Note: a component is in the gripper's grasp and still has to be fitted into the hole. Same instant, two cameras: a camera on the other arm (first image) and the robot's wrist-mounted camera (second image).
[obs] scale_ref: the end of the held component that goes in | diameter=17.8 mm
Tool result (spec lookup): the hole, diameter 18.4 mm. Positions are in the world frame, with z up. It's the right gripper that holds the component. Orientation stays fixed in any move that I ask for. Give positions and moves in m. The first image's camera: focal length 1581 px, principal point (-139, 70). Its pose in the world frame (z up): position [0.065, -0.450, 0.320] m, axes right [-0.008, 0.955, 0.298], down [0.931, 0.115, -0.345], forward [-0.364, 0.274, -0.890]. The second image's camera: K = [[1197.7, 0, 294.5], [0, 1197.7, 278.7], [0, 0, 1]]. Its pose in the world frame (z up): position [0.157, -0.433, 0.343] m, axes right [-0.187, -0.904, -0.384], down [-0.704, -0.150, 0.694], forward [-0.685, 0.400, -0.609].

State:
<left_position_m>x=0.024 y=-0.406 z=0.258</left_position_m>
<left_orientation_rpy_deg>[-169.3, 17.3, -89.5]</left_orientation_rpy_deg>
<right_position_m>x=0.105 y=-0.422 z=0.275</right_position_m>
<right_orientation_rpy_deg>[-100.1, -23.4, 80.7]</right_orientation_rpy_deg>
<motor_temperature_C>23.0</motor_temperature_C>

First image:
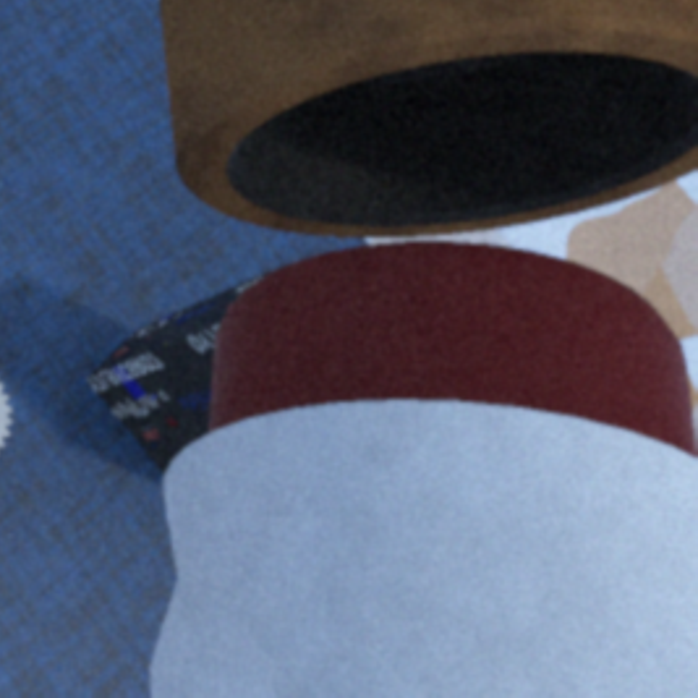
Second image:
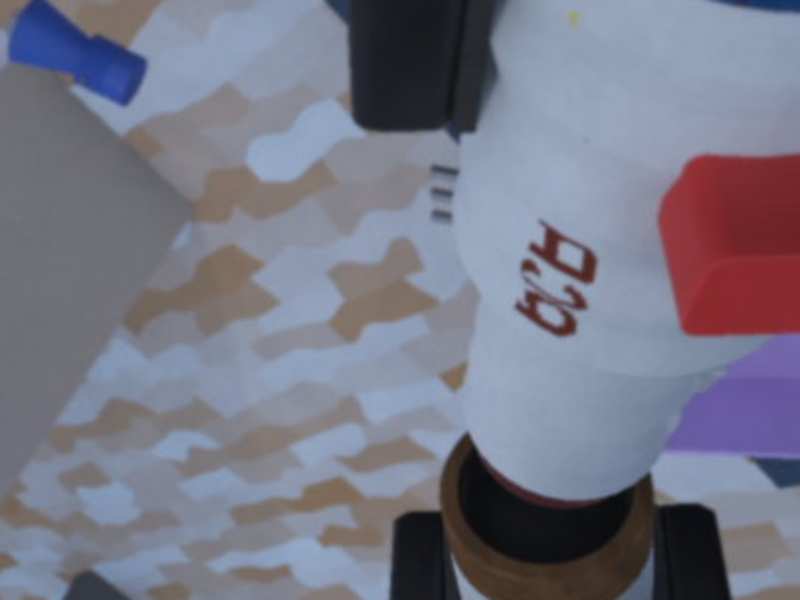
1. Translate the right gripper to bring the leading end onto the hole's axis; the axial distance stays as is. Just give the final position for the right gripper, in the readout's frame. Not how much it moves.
x=0.105 y=-0.421 z=0.277
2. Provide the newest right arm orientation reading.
[-100.1, -23.4, 80.7]
